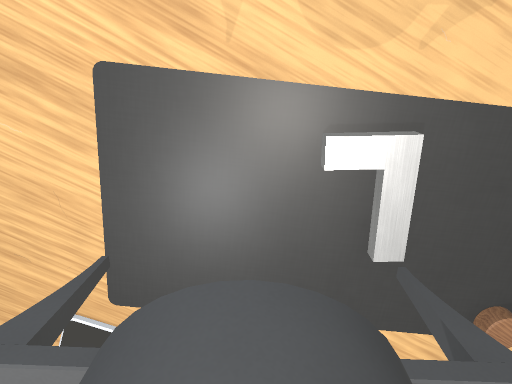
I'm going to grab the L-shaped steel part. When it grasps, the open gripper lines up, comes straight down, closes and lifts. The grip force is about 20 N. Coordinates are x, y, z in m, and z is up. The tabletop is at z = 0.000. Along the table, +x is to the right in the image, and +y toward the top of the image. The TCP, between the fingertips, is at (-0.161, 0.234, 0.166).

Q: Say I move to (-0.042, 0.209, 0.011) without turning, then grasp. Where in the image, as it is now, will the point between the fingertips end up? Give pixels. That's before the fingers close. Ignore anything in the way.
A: (397, 189)

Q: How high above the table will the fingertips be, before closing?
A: 0.011 m

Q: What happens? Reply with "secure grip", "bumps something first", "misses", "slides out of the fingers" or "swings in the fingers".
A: secure grip

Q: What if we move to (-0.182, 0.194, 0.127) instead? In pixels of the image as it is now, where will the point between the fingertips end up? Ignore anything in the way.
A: (216, 288)

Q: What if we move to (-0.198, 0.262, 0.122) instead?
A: (175, 160)

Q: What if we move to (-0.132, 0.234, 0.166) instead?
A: (331, 266)

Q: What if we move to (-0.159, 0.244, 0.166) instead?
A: (259, 241)

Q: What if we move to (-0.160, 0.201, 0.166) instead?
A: (254, 335)

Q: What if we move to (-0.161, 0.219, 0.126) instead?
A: (255, 246)

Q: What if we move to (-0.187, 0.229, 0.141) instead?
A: (197, 243)

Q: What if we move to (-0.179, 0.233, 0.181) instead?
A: (195, 294)
